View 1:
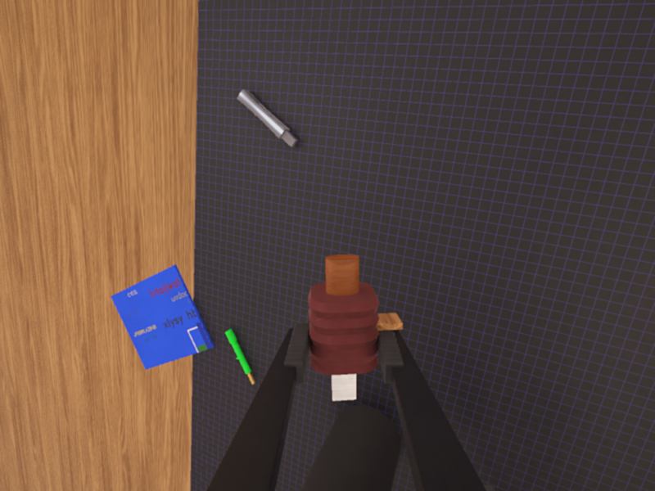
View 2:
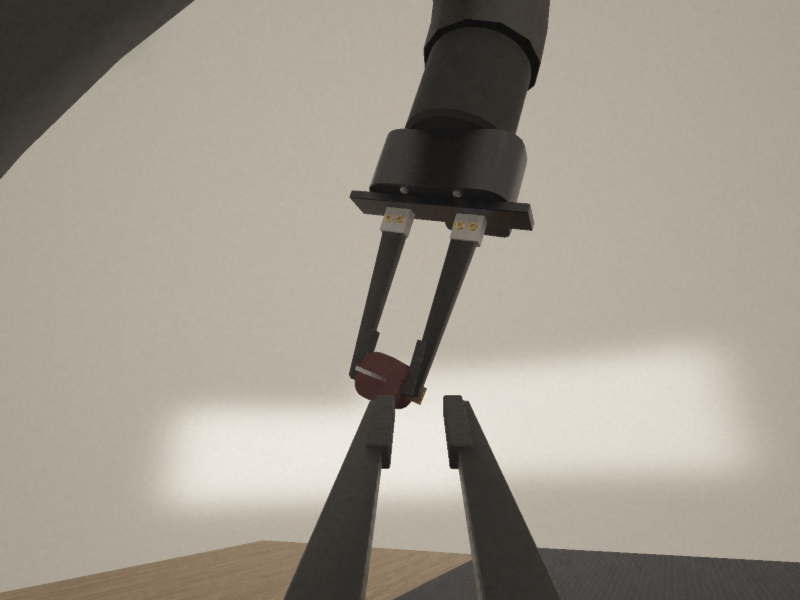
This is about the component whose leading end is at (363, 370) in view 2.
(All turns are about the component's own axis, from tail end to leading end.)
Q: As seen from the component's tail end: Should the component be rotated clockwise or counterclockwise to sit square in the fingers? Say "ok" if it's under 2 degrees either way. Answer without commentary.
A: clockwise

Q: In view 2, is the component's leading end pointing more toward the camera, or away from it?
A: toward

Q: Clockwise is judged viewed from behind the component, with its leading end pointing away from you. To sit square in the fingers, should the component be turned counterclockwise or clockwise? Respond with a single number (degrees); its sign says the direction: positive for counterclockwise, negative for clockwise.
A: -6

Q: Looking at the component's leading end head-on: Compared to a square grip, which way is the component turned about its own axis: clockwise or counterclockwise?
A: clockwise
